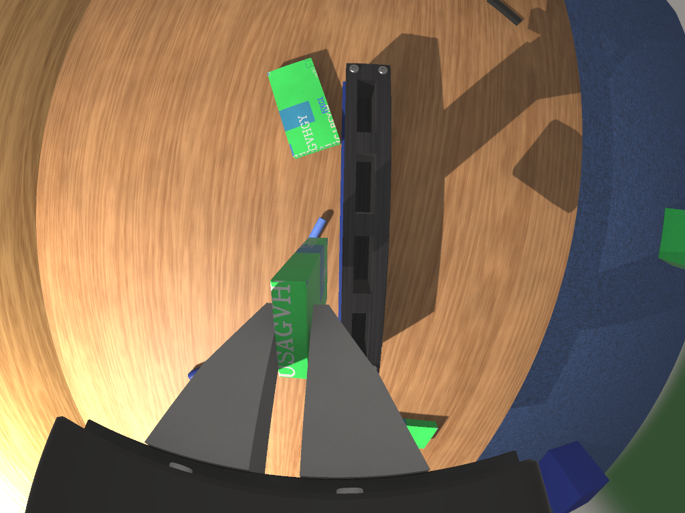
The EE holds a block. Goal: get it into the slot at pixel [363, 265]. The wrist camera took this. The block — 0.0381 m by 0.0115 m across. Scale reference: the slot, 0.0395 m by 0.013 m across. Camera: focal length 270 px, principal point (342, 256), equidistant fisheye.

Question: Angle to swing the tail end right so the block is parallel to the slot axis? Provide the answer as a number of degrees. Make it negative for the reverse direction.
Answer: 1
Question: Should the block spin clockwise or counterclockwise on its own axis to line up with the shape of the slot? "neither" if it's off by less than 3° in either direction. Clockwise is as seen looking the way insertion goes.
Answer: neither
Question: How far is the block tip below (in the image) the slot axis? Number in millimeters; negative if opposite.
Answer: -2
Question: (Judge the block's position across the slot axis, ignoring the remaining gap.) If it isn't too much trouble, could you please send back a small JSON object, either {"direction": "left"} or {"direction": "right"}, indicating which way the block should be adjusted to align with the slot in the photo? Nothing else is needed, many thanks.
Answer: {"direction": "right"}
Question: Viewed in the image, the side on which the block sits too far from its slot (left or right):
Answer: Left
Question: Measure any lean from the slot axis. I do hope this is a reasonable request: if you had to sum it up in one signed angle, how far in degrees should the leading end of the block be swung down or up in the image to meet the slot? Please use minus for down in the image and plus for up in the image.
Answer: -3°
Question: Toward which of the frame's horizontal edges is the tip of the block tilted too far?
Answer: Toward the top edge
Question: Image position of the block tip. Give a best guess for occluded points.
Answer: (318, 268)
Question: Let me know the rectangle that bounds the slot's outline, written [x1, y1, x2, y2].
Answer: [352, 235, 374, 293]
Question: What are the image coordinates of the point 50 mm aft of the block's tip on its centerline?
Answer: (304, 300)
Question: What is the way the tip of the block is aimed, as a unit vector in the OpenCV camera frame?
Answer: [0.03, -0.24, 0.97]
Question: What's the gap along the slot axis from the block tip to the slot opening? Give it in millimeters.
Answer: Unclear when looking along the axis: roughly 2 to 21 mm. A look from the side would help.
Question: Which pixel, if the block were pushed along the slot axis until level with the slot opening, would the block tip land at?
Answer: (320, 262)
